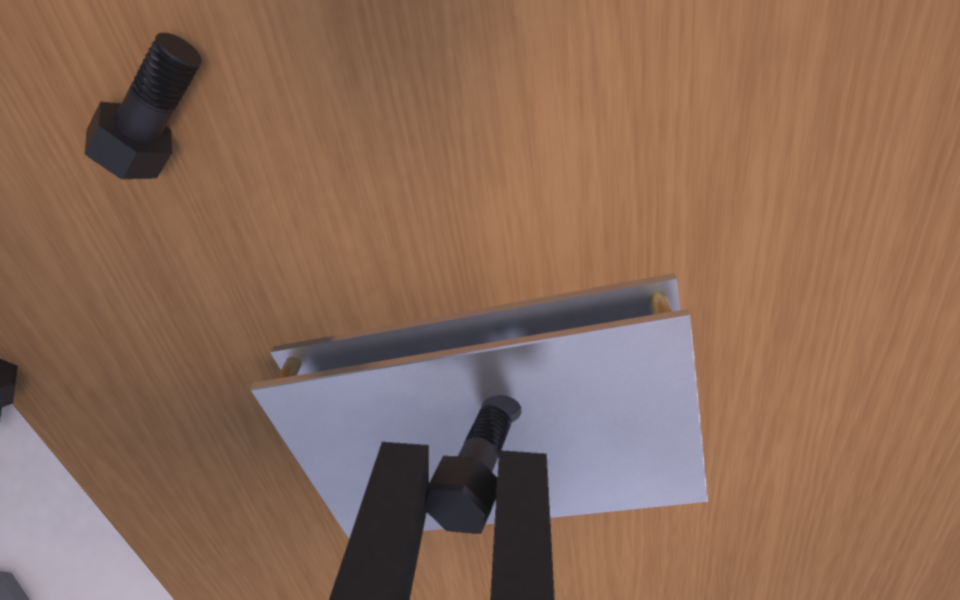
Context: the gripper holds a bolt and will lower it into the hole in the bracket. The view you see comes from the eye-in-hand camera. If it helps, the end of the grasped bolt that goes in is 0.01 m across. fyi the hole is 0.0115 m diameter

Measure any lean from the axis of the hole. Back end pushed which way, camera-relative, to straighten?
Away from the camera.
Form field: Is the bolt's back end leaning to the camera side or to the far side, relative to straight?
The back end leans 4° to the camera side.
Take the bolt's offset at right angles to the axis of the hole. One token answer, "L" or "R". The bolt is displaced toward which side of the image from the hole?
L
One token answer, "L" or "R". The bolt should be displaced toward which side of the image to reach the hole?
R
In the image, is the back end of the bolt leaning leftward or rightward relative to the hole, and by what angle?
Leftward, 14°
